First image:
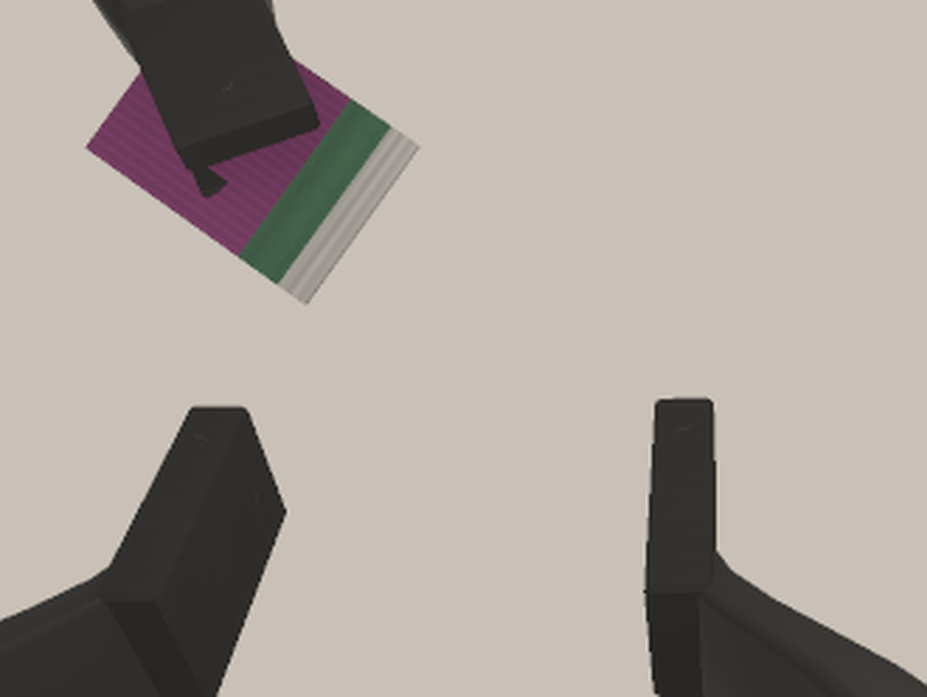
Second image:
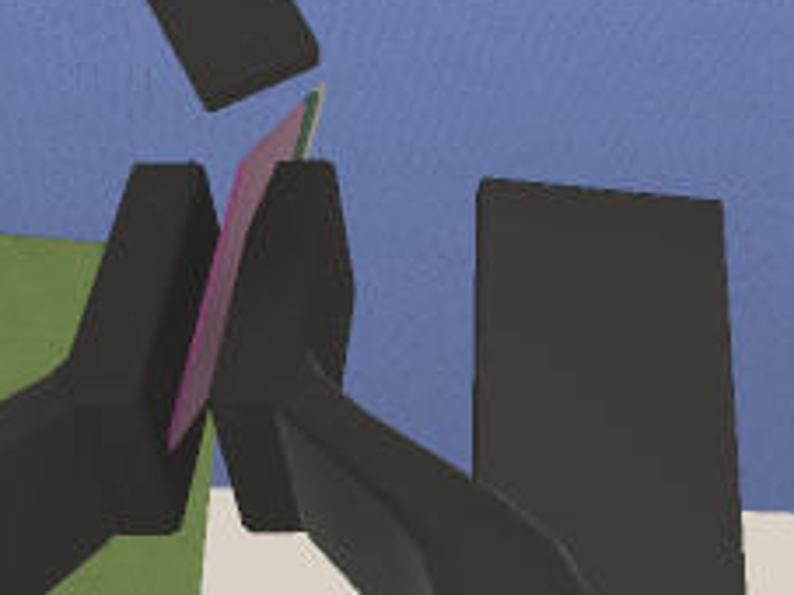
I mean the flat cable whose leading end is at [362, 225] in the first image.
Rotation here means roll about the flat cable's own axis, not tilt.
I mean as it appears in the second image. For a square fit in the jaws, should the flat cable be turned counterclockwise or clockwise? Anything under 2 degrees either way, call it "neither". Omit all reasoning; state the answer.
Counterclockwise
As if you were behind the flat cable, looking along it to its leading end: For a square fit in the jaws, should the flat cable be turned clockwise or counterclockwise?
Counterclockwise
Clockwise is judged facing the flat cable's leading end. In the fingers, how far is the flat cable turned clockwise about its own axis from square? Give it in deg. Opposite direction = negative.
-18.1
